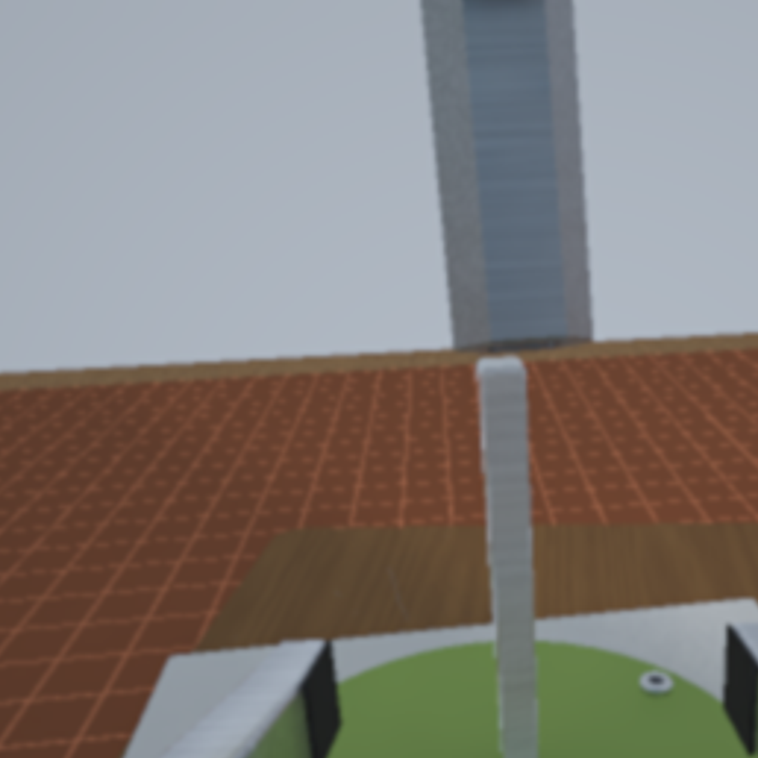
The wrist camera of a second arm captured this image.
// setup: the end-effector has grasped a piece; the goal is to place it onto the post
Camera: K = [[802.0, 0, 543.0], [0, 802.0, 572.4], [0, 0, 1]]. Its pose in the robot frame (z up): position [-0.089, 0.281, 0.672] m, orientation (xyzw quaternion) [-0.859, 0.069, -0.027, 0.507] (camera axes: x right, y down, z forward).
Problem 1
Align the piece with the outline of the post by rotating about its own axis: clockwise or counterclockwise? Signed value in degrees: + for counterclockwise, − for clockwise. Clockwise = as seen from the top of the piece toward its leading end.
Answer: 2
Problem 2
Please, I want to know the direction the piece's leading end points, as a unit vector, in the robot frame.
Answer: [0.01, -0.30, -0.95]
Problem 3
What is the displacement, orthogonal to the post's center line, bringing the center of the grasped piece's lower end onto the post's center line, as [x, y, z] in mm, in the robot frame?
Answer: [1.1, 37.8, 0.0]
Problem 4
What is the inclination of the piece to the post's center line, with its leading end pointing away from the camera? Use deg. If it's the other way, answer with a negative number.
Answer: -17
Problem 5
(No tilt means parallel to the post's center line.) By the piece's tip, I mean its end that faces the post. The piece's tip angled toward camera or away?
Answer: toward
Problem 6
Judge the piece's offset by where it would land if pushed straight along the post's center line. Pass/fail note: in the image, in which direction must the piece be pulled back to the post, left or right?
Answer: Left
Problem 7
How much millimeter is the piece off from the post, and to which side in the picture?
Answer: 2.7 mm to the right
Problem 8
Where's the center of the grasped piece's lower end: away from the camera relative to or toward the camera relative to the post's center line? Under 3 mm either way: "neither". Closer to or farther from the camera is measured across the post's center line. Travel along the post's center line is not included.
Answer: toward
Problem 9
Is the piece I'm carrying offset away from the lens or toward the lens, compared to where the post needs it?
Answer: It's offset toward the lens.
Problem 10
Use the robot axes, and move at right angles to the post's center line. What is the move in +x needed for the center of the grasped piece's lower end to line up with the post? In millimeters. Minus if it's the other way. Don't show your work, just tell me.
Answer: 1.1
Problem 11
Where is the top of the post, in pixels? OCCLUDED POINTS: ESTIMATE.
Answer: (500, 362)
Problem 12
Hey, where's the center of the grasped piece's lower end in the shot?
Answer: (524, 347)
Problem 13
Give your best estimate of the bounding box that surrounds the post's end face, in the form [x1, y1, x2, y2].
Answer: [480, 356, 521, 368]
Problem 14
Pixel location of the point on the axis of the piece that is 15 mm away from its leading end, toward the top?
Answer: (510, 174)
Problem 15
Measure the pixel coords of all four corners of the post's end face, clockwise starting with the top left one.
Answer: (480, 358), (517, 356), (521, 365), (483, 368)
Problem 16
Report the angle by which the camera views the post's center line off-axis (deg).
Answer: 76
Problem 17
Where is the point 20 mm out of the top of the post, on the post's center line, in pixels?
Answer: (493, 206)
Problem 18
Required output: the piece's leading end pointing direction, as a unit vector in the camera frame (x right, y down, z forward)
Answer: [0.08, 0.98, 0.20]
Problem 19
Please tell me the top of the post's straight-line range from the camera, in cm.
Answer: 11.7 cm
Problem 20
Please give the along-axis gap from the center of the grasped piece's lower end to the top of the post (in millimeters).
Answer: 10.8
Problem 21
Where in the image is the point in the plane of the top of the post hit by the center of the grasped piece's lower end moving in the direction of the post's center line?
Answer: (528, 456)
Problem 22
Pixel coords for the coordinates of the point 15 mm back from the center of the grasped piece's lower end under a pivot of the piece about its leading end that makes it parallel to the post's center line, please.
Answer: (518, 167)
